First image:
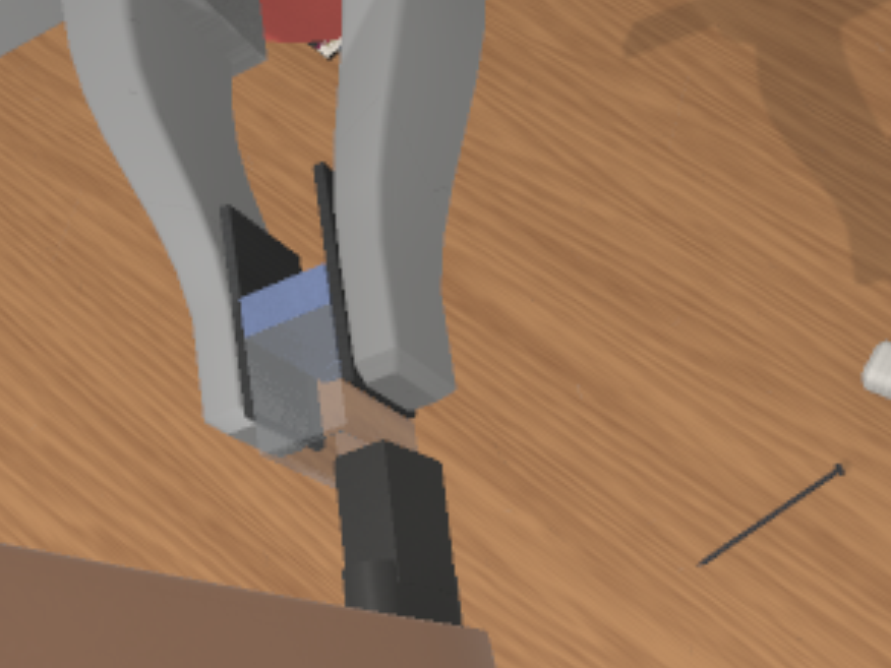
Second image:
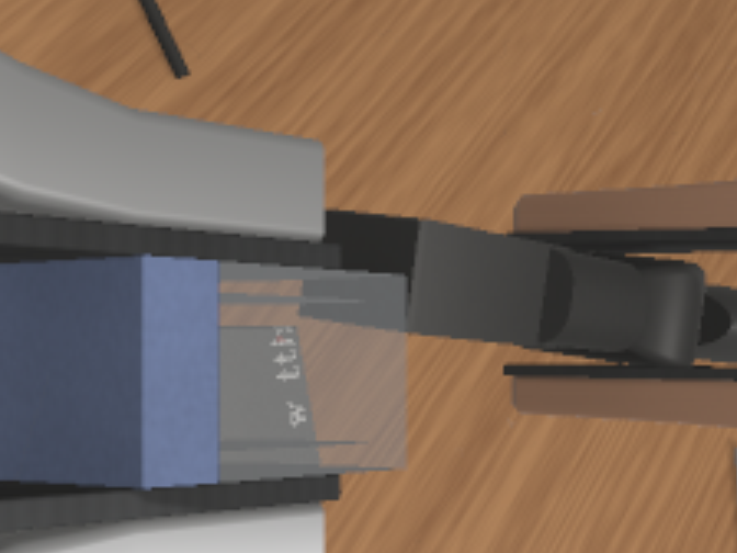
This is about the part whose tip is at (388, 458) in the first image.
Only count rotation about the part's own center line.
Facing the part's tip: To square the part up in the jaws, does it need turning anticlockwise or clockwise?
Anticlockwise

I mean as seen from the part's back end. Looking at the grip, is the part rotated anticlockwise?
Yes

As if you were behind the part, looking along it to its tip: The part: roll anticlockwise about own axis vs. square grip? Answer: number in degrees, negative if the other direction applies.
6.3

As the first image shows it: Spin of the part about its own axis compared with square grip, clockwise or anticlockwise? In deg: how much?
6.3° anticlockwise

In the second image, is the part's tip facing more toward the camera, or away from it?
Toward
